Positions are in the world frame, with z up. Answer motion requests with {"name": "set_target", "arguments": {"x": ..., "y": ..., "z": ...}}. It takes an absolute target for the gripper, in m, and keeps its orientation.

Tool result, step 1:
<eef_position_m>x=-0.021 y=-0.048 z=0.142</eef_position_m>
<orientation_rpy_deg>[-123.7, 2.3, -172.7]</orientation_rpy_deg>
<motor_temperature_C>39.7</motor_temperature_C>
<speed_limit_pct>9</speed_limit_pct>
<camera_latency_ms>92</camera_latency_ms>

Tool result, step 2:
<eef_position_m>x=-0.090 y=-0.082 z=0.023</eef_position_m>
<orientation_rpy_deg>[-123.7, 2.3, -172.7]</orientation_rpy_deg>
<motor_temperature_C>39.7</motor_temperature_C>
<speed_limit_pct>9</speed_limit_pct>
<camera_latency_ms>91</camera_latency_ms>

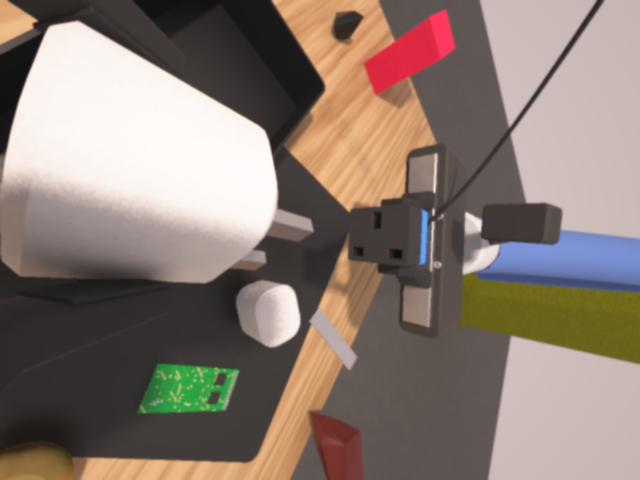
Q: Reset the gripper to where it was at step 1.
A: {"name": "set_target", "arguments": {"x": -0.021, "y": -0.048, "z": 0.142}}

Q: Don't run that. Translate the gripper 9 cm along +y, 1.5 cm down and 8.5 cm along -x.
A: {"name": "set_target", "arguments": {"x": -0.175, "y": 0.008, "z": 0.008}}
